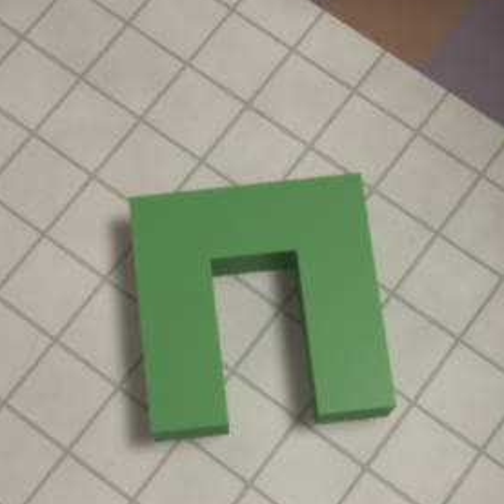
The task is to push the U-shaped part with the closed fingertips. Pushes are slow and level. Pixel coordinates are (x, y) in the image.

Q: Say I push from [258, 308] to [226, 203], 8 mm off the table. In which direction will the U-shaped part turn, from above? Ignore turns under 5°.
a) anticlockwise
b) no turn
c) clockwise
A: b
